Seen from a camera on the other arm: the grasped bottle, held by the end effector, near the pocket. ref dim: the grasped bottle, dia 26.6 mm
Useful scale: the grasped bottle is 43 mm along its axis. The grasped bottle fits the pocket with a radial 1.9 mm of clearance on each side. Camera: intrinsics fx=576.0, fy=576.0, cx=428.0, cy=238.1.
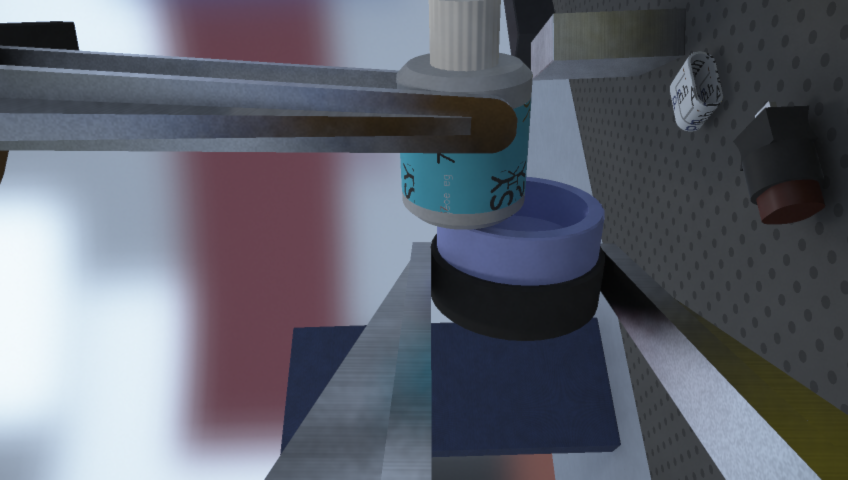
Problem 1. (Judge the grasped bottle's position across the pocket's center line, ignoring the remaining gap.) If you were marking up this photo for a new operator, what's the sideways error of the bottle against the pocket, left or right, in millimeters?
Left, 13 mm
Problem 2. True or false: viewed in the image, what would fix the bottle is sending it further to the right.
True
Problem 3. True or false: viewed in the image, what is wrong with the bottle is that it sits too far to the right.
False
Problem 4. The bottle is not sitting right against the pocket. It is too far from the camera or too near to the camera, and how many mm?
Too near to the camera, by 5 mm.
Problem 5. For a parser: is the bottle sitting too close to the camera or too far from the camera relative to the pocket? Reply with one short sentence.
It is too close to the camera.
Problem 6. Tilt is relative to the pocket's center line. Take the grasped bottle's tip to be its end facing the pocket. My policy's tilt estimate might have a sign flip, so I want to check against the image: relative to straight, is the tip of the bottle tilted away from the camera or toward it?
The tip is tilted away from the camera.
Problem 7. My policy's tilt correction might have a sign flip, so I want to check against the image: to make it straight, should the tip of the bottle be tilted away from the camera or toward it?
The tip should be tilted toward the camera.
